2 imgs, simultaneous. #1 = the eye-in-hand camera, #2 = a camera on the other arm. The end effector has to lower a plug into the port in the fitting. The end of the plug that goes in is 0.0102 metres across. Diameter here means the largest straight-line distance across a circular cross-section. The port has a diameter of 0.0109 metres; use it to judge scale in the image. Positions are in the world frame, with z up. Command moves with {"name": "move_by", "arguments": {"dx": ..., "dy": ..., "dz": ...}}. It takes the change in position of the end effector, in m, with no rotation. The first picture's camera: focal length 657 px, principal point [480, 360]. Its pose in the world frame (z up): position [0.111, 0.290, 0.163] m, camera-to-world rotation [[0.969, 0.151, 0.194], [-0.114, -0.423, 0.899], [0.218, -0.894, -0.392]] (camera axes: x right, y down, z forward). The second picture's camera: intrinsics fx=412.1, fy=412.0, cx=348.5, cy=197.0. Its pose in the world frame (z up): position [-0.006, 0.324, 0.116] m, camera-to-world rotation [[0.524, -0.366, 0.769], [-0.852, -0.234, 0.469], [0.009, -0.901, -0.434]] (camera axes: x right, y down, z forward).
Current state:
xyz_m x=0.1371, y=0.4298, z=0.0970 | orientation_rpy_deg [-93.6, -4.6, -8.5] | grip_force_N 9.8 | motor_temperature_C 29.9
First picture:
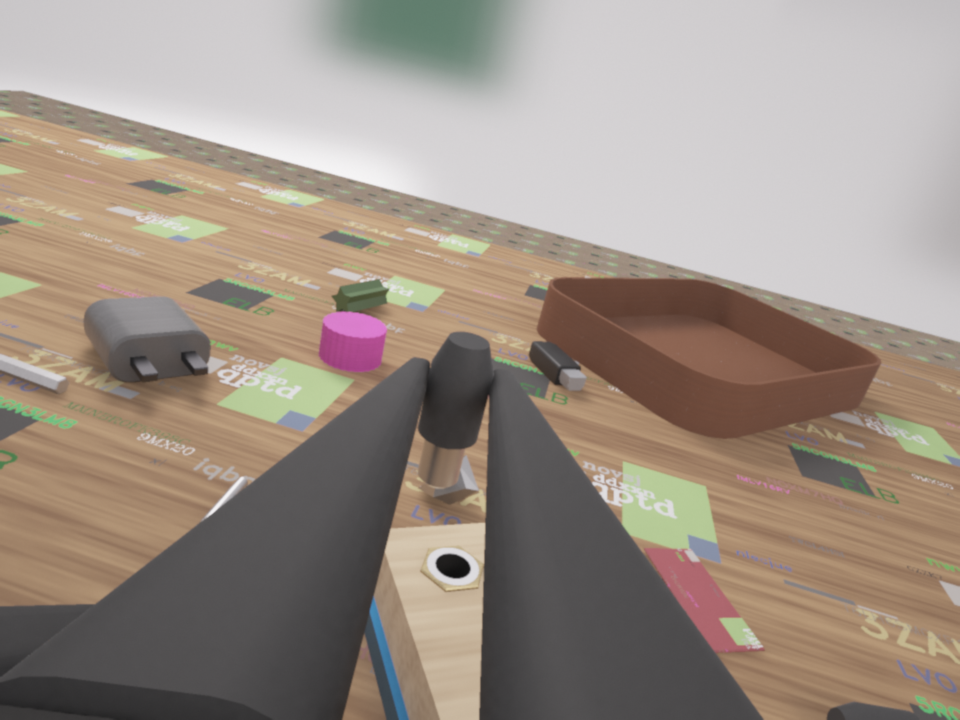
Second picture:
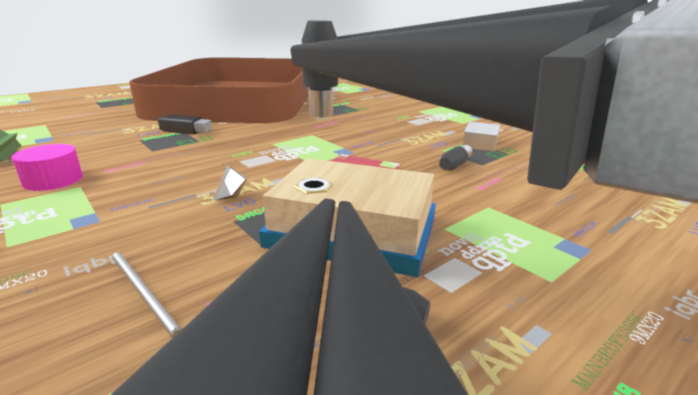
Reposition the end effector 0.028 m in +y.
{"name": "move_by", "arguments": {"dx": 0.0000, "dy": 0.0280, "dz": 0.0000}}

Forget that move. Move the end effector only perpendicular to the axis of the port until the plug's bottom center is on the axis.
{"name": "move_by", "arguments": {"dx": 0.0137, "dy": 0.0151, "dz": 0.0000}}

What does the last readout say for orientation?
[-93.6, -4.6, -8.5]
